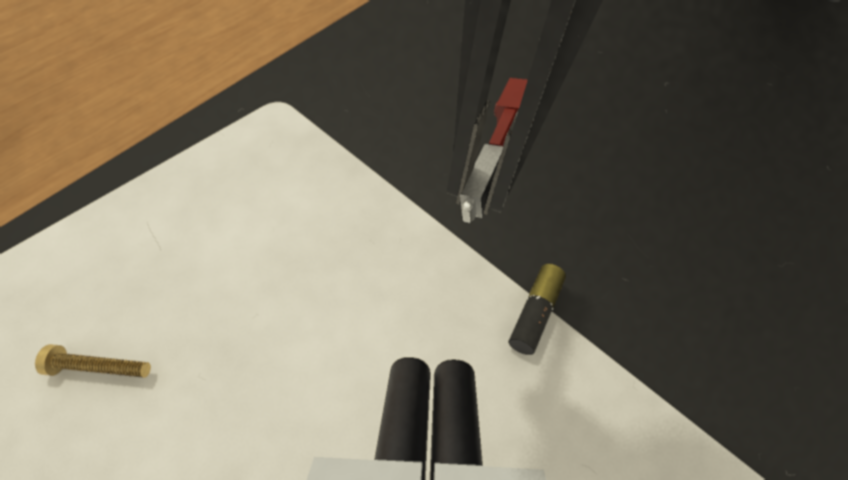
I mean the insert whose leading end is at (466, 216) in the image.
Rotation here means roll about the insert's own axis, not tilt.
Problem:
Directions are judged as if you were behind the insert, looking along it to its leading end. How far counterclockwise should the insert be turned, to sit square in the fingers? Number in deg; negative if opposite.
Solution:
14

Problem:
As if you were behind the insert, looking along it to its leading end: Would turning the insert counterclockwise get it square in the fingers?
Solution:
Yes

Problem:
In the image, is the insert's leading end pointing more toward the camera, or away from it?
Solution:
Toward

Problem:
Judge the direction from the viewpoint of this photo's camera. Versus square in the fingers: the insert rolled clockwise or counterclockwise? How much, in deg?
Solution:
Counterclockwise, 14°
